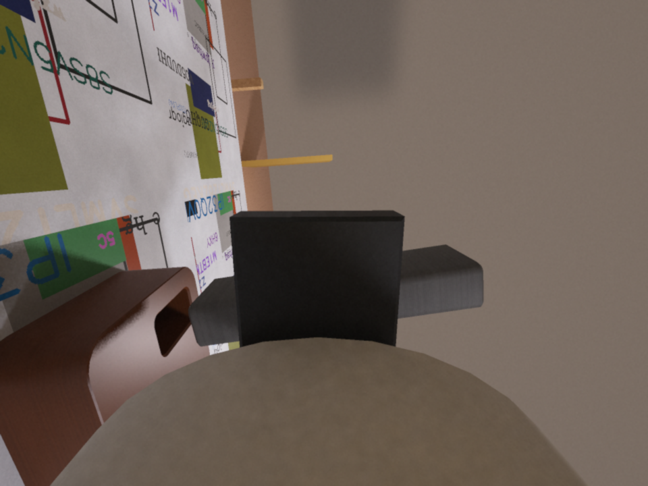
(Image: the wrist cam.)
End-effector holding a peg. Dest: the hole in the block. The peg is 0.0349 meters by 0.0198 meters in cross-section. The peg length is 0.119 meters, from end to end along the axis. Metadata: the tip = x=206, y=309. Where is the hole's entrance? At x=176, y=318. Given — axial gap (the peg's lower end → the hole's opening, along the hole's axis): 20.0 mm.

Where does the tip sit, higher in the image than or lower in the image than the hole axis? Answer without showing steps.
higher
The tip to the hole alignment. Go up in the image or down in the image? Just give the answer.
down
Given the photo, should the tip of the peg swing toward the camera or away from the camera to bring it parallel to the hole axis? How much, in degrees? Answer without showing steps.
2° toward
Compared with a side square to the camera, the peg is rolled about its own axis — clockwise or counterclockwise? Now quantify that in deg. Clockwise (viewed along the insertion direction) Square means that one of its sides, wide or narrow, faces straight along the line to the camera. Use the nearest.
24° counterclockwise
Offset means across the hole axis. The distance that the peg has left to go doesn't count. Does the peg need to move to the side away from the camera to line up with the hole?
Yes
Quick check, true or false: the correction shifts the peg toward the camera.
False
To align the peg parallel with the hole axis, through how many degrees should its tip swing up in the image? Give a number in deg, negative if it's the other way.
+4
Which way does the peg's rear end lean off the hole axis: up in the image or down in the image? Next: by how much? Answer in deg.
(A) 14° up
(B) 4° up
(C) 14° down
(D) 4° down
B
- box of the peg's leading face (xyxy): [186, 279, 221, 346]
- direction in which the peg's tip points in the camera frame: [-0.99, 0.15, 0.03]
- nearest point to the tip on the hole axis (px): x=216, y=316
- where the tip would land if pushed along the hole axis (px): x=164, y=312
